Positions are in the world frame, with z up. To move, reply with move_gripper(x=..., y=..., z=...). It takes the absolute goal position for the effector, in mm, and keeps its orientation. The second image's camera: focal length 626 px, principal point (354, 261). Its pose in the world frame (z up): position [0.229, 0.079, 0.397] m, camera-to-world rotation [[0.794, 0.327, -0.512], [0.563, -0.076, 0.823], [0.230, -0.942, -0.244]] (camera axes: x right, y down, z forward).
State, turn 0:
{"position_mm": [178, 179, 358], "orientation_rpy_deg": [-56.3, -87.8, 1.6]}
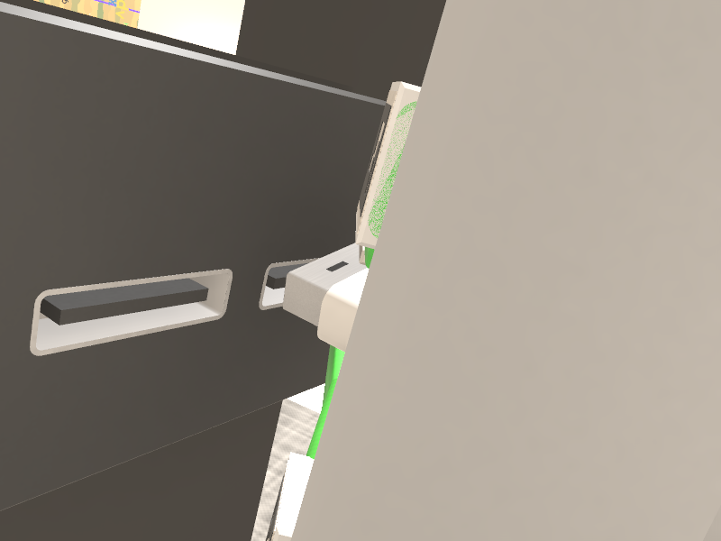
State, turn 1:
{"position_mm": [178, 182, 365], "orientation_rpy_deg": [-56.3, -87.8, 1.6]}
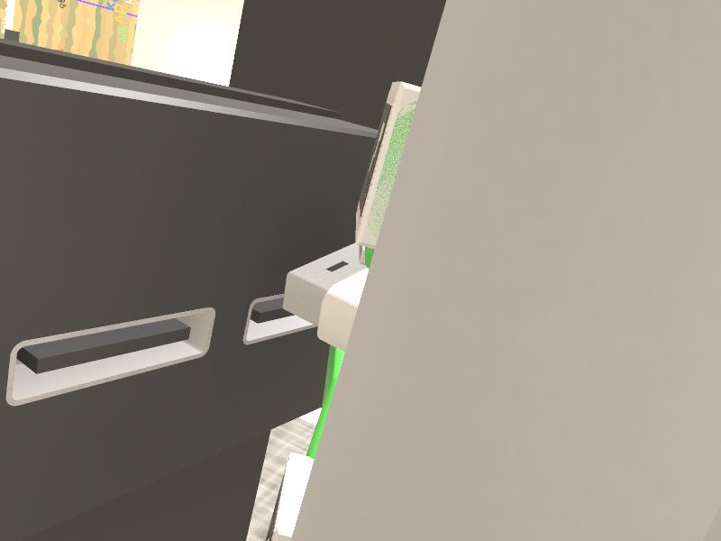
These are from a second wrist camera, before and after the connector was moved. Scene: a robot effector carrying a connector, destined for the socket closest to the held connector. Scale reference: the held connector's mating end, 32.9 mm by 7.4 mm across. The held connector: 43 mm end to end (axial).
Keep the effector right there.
move_gripper(x=178, y=182, z=365)

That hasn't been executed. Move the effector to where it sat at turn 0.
move_gripper(x=178, y=179, z=358)
